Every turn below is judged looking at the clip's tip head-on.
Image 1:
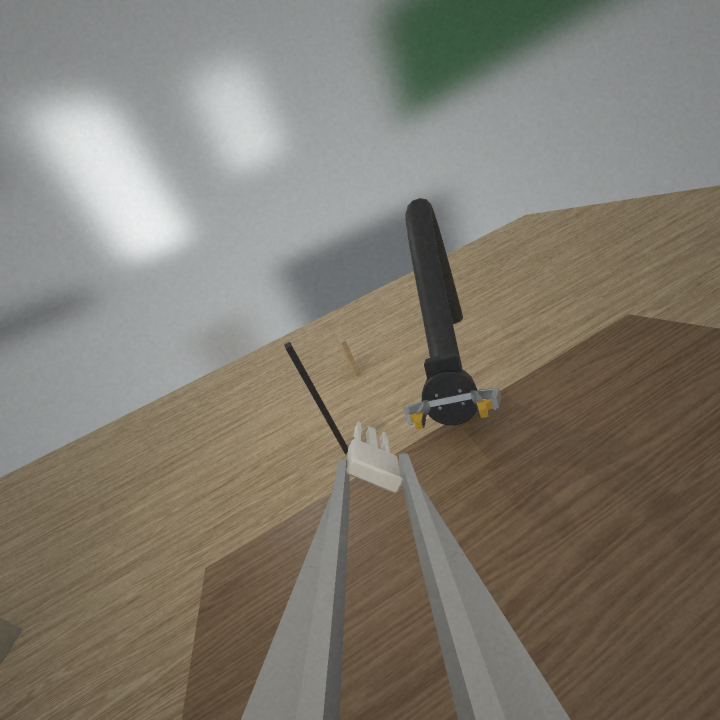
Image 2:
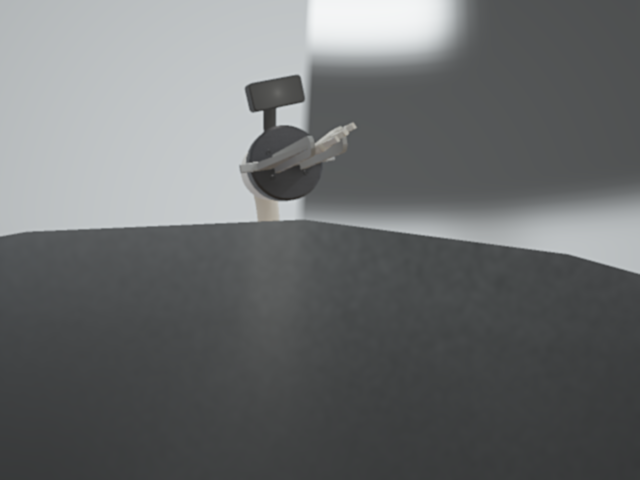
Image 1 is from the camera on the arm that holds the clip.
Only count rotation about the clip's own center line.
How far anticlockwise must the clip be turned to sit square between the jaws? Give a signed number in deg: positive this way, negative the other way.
-29
